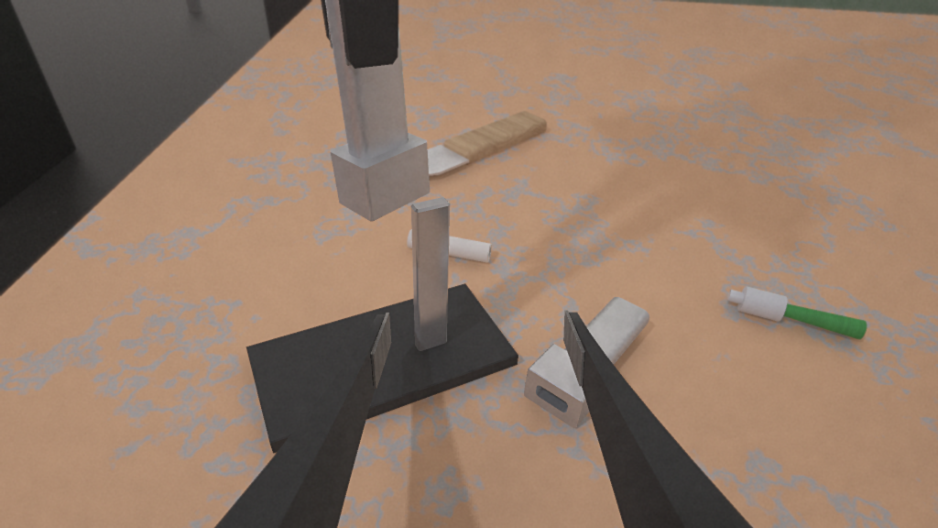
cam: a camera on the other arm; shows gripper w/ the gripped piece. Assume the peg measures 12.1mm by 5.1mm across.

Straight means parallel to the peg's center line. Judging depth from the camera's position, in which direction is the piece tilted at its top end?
Away from the camera's position
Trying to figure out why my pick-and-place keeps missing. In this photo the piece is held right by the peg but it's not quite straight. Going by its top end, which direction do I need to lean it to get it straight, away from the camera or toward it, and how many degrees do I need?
Toward the camera, 2°
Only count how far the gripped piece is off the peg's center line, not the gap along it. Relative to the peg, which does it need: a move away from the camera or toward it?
away
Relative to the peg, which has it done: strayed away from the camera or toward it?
toward
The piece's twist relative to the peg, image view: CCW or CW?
CCW
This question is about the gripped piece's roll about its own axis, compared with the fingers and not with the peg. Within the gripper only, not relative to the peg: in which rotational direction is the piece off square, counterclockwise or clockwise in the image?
Counterclockwise
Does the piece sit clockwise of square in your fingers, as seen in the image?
No
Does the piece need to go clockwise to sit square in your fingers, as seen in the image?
Yes
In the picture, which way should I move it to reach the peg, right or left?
right
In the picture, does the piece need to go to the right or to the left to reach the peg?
It needs to go to the right.
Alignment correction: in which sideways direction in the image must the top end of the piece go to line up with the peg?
Right
